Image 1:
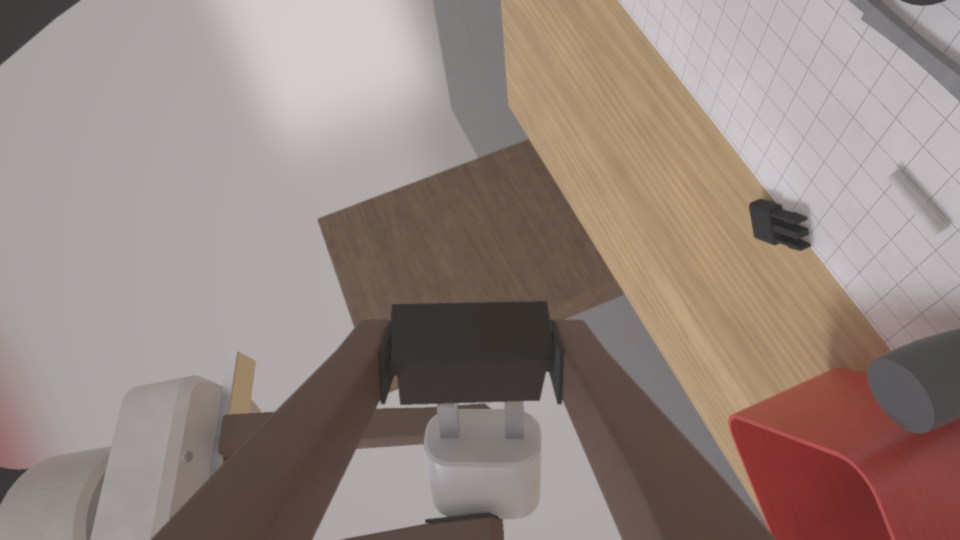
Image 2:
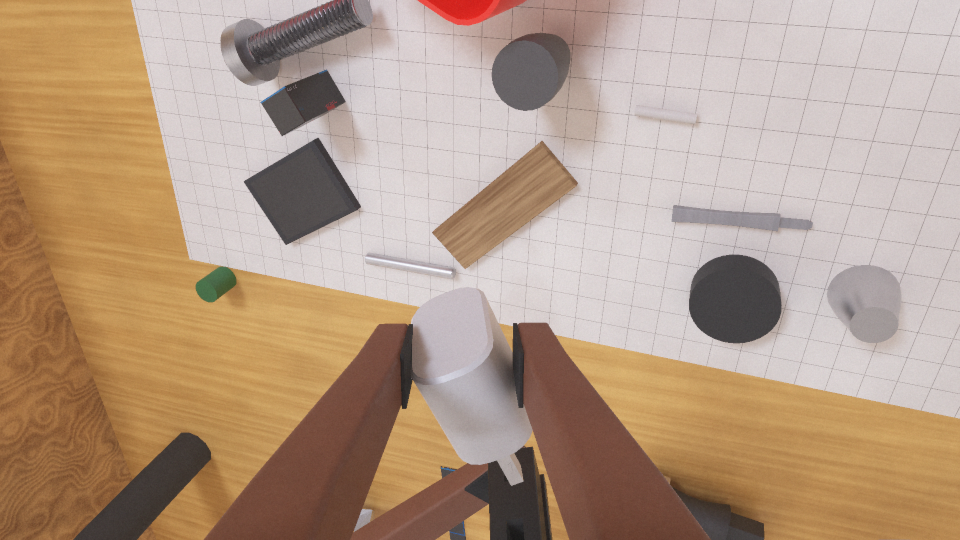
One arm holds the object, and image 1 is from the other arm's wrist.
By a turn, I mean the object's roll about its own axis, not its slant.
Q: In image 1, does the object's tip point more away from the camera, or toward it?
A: toward
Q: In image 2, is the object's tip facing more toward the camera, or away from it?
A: away
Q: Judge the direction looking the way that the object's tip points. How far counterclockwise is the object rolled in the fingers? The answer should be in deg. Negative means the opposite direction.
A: +4
